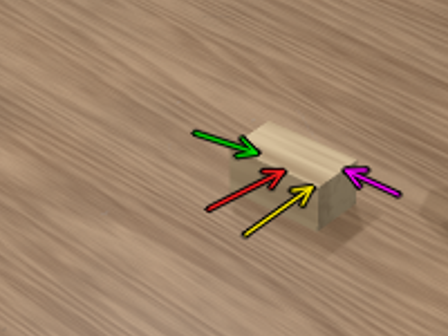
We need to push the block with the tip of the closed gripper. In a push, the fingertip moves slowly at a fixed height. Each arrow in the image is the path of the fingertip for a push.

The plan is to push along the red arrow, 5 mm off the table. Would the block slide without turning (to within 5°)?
No
